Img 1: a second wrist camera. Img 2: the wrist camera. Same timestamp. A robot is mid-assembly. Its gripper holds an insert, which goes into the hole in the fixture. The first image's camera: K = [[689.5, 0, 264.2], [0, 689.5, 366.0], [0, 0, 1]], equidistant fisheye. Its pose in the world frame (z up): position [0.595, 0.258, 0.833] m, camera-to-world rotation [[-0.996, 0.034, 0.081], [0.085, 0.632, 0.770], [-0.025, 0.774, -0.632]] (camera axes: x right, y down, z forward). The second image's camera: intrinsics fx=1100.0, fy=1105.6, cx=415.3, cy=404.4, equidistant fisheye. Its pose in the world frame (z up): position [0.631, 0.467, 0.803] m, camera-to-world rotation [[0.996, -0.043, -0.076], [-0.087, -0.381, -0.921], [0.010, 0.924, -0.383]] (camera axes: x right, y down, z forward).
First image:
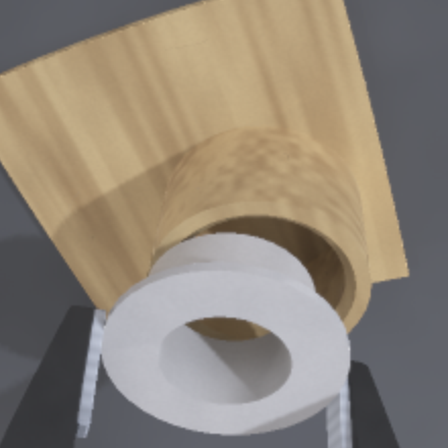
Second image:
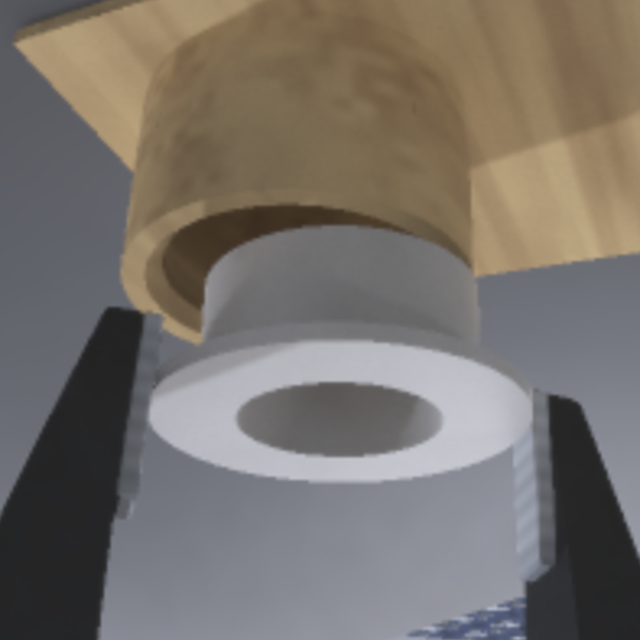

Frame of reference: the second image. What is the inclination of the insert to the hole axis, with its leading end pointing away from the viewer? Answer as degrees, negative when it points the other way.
-1
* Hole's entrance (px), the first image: [259, 290]
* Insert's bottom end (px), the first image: [230, 299]
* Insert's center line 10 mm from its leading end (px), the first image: [226, 337]
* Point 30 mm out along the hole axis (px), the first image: [253, 418]
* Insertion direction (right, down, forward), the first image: [0.02, -0.77, 0.63]
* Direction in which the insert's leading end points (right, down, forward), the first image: [0.03, -0.77, 0.64]
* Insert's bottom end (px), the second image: [341, 296]
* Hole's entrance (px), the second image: [296, 287]
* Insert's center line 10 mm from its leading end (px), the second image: [340, 372]
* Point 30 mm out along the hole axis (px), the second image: [288, 525]
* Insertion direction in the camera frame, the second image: [-0.01, -0.92, 0.38]
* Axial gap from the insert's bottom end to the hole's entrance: 1.7 mm
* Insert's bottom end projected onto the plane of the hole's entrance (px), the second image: [341, 284]
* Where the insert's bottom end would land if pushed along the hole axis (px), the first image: [230, 293]
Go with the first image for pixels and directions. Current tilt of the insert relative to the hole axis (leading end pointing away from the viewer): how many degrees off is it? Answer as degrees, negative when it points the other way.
1
